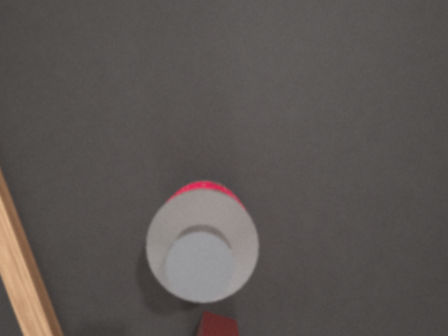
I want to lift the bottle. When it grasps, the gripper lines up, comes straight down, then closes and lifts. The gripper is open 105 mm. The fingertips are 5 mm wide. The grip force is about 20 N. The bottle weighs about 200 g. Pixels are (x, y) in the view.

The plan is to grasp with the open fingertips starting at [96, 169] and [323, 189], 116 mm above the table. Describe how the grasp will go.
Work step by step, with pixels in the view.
Way in: clear.
Between the pads: nothing. They close 16 mm to the side of it.
Answer: The fingers miss it, and close on air.
